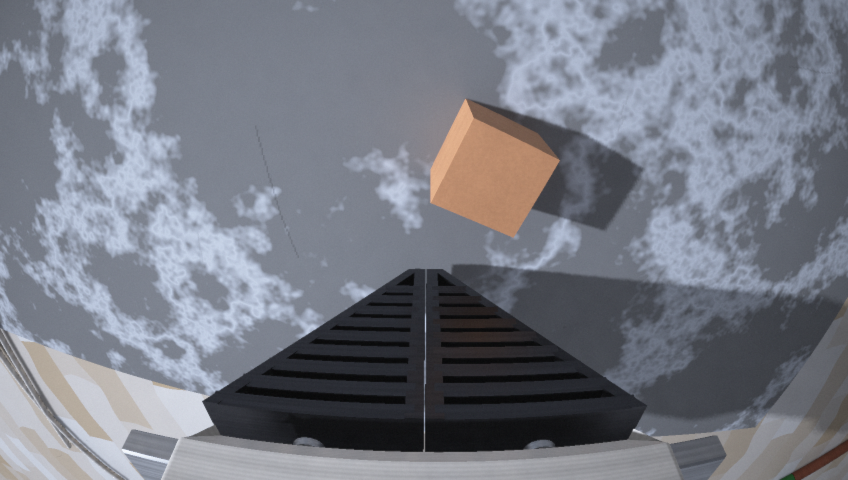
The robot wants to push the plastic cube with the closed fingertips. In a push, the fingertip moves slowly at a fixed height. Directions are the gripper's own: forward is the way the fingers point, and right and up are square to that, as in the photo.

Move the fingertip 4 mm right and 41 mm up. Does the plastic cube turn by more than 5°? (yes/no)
yes
